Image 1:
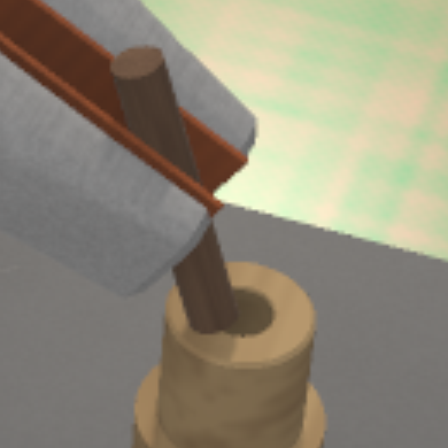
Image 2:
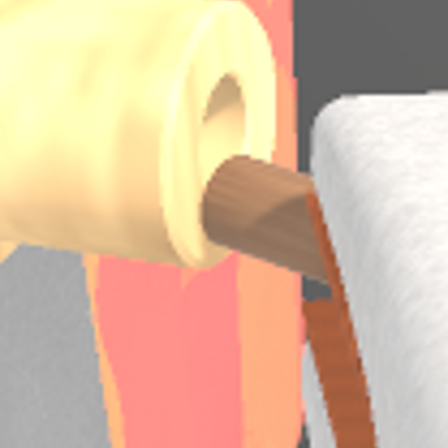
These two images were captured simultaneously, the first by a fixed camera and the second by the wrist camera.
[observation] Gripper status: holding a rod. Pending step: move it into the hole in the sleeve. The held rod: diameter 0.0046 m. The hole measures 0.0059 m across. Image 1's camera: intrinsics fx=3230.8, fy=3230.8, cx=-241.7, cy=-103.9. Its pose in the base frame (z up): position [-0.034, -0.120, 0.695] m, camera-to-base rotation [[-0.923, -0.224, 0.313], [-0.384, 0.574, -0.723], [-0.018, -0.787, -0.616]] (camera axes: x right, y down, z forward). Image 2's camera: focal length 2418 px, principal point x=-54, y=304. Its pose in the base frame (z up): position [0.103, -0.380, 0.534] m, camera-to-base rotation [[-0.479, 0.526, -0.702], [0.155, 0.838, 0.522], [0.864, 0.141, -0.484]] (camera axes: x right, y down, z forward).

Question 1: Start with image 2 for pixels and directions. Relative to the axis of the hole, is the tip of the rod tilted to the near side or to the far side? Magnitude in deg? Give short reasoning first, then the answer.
If it were straight, the rod would be seen about 67° from end-on
It's seen about 52° from end-on
Its rear end leans 67 - 52 = 15° to the near side, so its tip points to the far side
Final answer: Far side, 15°
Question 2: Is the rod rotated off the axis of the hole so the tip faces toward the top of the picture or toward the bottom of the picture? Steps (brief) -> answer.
Tip at x=232, y=200
10 mm back along its center line: x=395, y=255
If it were straight, that would be at x=428, y=225
The difference has a component of 32.7 px toward the bottom of the picture
At about 21.52 px/mm, that's 32.7 / 21.52 = 1.5 mm
Its rear end leans asin(1.5 / 10) = 9° that way, so its tip points toward the top of the picture
Final answer: Up
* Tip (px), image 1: x=213, y=316
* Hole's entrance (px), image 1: x=240, y=310
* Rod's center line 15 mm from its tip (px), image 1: x=173, y=184
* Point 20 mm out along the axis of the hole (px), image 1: x=258, y=144
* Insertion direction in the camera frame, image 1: [0.02, 0.79, 0.62]
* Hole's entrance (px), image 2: x=226, y=136
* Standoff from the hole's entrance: 0.9 mm
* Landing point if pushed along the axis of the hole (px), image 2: x=215, y=197
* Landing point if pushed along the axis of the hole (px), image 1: x=212, y=323
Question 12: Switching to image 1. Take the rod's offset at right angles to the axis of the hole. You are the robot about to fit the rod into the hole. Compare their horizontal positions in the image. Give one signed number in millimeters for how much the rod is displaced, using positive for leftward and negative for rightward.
+2.3 mm
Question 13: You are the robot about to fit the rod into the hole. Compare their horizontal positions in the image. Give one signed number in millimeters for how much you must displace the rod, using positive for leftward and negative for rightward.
-2.3 mm
